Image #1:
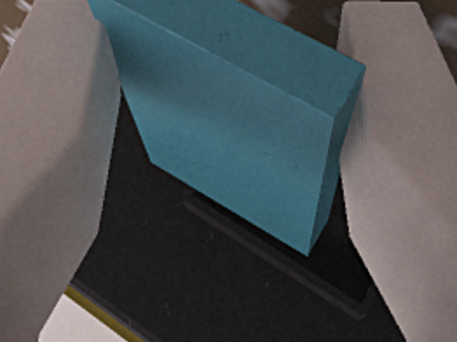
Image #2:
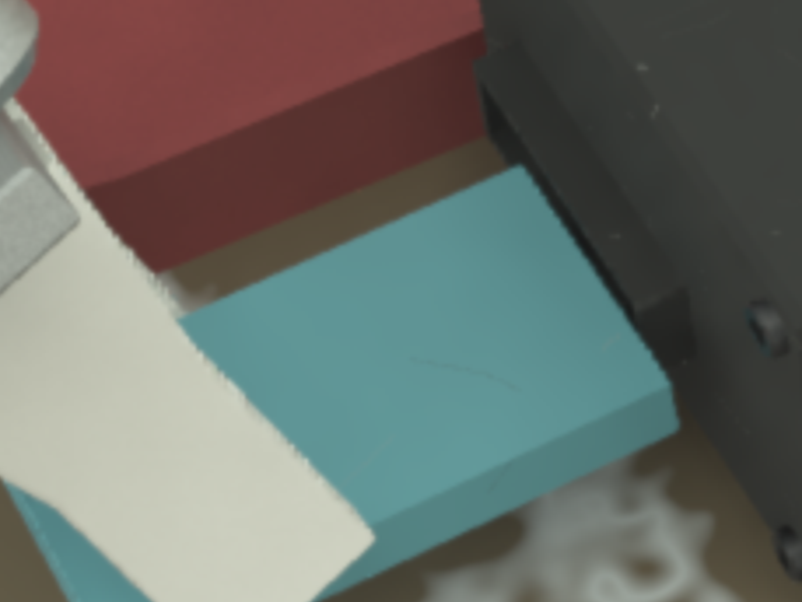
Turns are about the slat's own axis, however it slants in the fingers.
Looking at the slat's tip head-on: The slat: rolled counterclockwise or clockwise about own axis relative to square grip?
counterclockwise
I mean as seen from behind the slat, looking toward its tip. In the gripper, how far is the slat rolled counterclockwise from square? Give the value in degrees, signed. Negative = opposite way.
-31
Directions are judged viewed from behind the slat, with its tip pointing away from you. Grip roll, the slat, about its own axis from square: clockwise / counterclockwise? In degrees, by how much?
31 deg clockwise
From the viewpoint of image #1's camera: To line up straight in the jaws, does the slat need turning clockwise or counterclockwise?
counterclockwise
